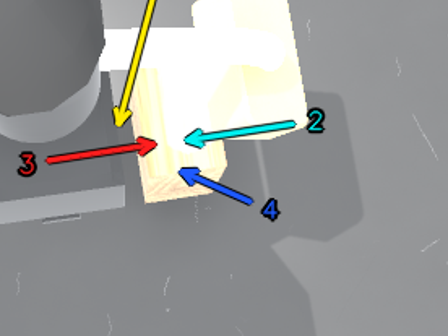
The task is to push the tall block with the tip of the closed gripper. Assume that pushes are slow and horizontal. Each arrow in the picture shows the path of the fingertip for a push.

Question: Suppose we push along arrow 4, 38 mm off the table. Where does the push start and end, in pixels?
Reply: From (249, 201) to (182, 171)

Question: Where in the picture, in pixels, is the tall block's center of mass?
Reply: (173, 130)

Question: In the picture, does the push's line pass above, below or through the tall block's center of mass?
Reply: Below it

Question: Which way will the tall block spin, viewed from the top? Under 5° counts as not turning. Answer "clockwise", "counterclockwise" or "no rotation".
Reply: clockwise
